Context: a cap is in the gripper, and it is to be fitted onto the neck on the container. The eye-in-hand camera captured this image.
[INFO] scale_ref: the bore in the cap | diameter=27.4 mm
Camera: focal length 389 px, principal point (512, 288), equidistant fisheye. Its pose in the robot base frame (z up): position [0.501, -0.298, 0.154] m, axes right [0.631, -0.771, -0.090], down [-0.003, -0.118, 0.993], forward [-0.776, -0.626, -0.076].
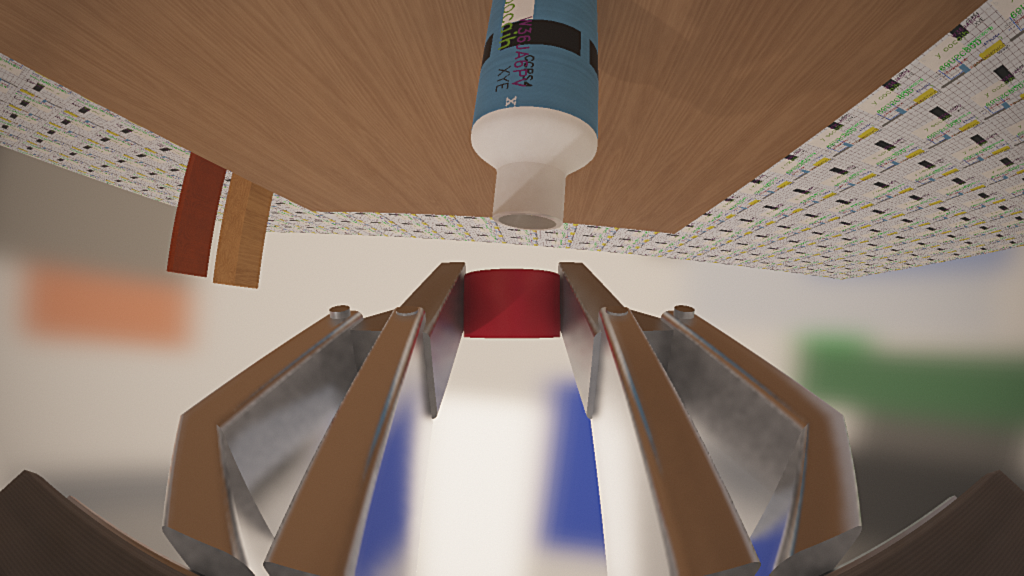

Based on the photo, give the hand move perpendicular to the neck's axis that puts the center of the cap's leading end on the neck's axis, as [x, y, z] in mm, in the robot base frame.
[-6.9, -10.5, 0.0]

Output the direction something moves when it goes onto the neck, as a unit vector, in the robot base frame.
[0.00, 0.00, -1.00]

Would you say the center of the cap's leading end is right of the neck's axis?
No

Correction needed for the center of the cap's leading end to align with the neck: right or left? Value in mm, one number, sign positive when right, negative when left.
4

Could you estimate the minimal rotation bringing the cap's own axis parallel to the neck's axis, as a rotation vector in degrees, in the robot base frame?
[-3, -4, 0]

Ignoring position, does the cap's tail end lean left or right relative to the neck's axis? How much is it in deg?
Right, 5°

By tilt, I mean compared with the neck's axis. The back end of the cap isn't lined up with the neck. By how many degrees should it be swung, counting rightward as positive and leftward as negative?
-5°

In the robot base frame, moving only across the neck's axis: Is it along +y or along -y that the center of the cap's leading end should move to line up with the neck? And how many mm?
-y, 11 mm

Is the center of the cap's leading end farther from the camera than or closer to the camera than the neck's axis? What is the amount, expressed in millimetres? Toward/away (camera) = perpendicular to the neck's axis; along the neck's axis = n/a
Closer, 12 mm

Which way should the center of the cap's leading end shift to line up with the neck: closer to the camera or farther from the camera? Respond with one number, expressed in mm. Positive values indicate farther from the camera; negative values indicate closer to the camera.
12
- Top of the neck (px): (527, 222)
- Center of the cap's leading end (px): (511, 275)
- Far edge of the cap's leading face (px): (512, 281)
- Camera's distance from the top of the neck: 14.5 cm
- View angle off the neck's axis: 76°
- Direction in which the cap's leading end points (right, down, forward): [0.00, -0.99, 0.10]
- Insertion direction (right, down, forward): [0.09, -0.99, 0.08]
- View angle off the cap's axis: 82°

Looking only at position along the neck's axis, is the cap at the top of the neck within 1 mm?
No
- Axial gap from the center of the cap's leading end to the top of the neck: 22 mm
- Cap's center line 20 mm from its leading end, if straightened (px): (506, 335)
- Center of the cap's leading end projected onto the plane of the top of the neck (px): (517, 213)
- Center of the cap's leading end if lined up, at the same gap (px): (522, 280)
